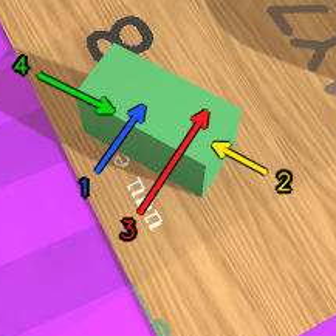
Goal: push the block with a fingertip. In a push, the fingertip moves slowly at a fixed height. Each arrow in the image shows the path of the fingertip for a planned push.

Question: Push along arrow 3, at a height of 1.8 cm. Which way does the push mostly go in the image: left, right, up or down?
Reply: up

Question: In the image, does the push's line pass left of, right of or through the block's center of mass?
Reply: Right of it

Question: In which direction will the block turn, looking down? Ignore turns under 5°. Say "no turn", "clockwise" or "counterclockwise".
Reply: counterclockwise
